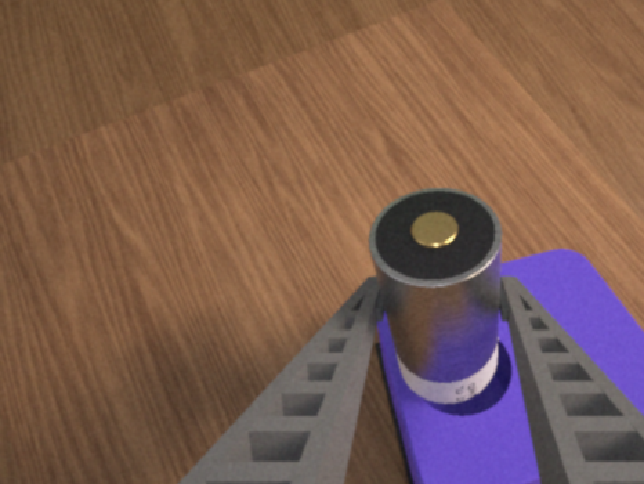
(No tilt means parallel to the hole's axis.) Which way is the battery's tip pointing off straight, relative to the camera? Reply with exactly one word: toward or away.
away
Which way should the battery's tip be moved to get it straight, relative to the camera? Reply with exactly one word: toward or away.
toward
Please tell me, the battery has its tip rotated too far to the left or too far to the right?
Too far to the right.
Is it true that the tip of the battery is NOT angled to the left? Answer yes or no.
yes
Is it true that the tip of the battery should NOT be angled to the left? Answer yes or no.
no
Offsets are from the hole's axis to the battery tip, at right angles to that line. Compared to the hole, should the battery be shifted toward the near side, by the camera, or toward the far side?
Toward the near side, 2.5 mm.
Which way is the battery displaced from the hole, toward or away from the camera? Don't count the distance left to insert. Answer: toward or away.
away
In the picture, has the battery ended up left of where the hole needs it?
Yes
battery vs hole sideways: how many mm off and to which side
4.4 mm, left
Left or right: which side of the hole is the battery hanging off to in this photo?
left
